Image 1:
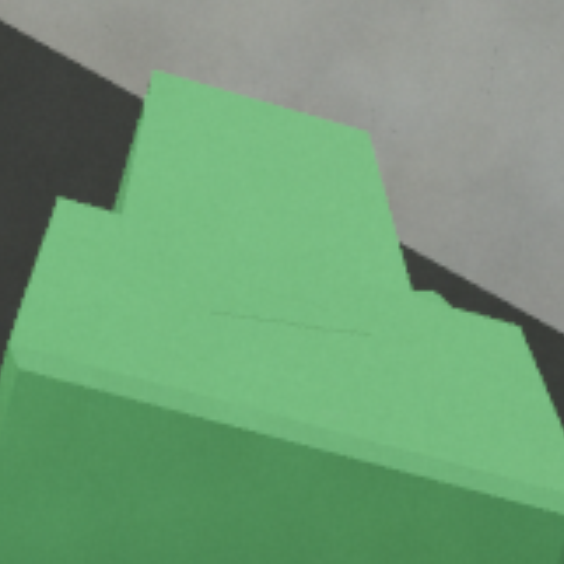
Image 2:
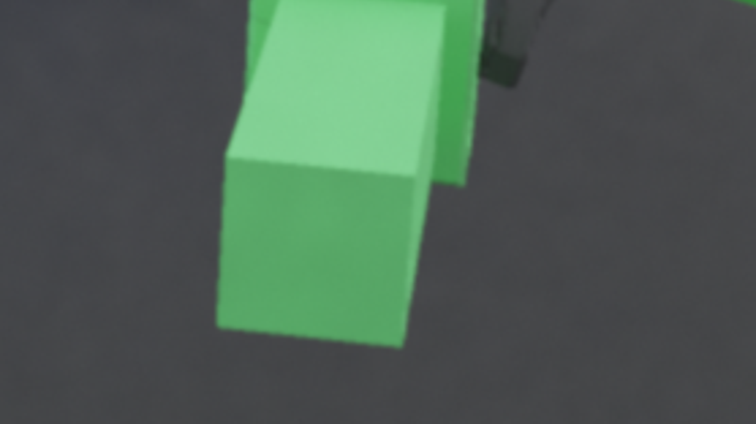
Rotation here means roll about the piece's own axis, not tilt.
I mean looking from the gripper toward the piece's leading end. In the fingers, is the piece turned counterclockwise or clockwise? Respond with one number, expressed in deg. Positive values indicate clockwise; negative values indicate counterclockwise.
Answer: 16
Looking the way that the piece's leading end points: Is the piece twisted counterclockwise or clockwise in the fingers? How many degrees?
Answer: clockwise, 16°
